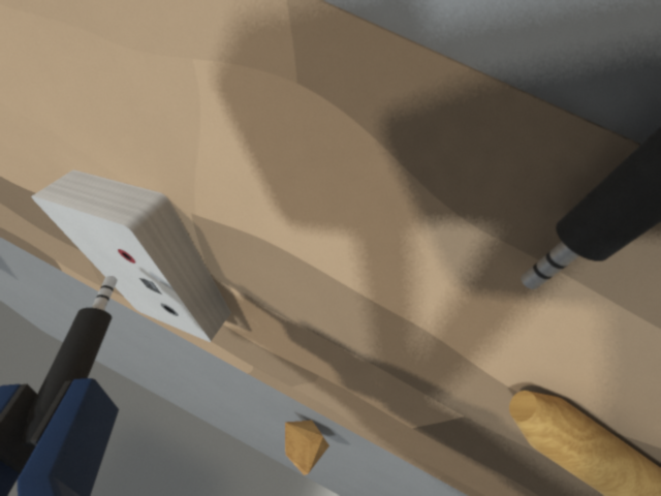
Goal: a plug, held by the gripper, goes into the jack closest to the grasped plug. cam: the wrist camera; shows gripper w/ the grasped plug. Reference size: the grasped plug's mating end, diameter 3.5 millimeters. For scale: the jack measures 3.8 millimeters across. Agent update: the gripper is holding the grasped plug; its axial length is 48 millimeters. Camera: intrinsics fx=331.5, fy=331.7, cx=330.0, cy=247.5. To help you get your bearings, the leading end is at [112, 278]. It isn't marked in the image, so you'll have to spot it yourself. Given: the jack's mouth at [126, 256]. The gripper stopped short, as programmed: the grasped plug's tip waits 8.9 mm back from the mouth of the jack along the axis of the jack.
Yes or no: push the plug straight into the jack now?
No. Swing the plug's back end 18 deg up in the image and 23 deg away from the camera, pivoting on its leading end. Shift the plug 1.8 mm up in the image and 1.9 mm away from the camera. Then guide it straight in.
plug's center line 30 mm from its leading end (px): [71, 368]
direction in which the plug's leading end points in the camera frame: [-0.08, -0.74, 0.67]
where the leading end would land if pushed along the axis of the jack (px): [132, 258]
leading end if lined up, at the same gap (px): [106, 275]
